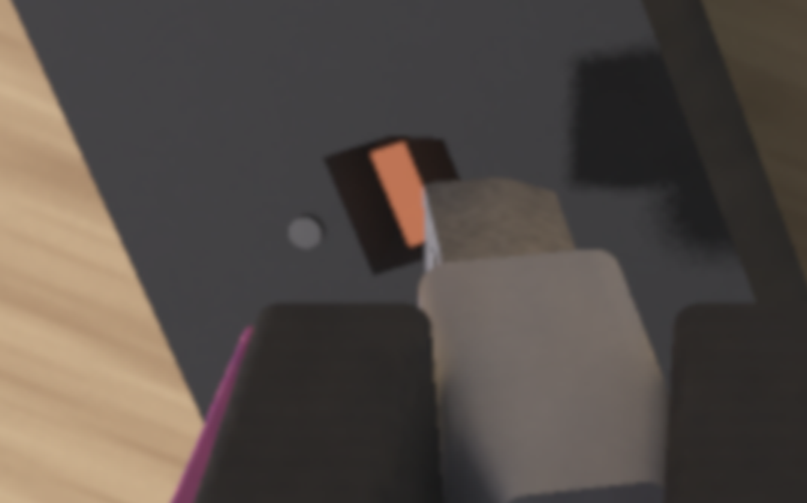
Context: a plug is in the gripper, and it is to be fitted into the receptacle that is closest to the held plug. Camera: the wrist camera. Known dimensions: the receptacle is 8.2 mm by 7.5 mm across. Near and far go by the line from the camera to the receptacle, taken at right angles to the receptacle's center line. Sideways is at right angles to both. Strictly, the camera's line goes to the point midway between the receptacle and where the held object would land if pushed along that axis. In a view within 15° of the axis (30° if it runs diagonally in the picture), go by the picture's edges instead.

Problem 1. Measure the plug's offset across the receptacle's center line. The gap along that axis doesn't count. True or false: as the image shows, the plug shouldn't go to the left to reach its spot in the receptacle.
False
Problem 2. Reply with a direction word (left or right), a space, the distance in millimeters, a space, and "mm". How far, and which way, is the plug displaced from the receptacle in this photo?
right 5.6 mm
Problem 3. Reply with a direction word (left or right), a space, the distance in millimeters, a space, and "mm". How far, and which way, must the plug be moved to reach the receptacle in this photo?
left 5.6 mm
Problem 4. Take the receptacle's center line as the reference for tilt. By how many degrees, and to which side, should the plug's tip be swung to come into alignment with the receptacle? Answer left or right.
17 degrees, right
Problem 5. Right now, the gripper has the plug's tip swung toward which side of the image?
Left
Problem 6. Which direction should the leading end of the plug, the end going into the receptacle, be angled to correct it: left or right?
right
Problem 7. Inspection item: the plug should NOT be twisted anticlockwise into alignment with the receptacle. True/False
False
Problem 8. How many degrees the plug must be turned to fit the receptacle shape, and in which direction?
20° counterclockwise
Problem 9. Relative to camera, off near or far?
Near
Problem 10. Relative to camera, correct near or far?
Far
